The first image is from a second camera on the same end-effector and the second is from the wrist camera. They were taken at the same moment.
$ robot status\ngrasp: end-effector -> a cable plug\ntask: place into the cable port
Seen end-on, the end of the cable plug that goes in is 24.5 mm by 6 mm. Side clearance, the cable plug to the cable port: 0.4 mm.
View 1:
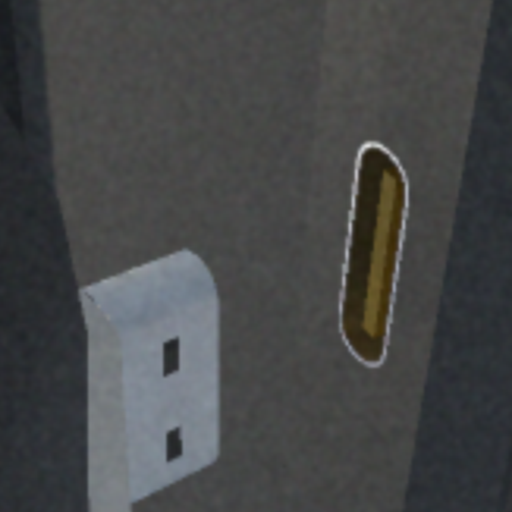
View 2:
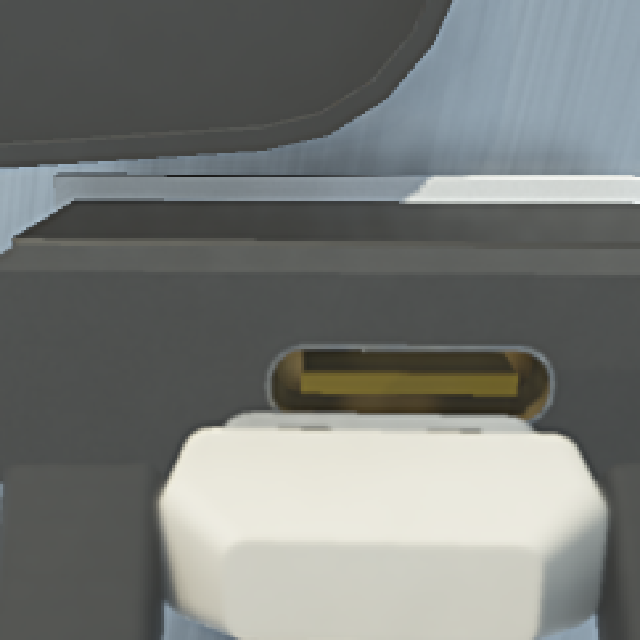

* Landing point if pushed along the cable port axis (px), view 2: (368, 389)
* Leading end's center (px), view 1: (200, 361)
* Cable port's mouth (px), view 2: (410, 386)
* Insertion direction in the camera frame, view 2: [0.02, -0.37, 0.93]
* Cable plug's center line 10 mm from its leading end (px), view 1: (98, 406)
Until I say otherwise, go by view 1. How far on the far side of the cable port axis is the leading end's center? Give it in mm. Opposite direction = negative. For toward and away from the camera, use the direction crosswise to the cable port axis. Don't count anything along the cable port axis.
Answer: 2.6
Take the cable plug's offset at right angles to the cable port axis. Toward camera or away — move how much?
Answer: 2.6 mm toward the camera.
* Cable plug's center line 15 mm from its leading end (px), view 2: (379, 519)
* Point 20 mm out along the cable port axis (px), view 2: (427, 451)
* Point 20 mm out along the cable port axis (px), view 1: (192, 331)
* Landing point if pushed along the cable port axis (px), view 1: (369, 291)
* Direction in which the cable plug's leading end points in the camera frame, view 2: [0.06, -0.37, 0.93]
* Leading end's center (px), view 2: (378, 451)
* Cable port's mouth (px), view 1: (372, 260)
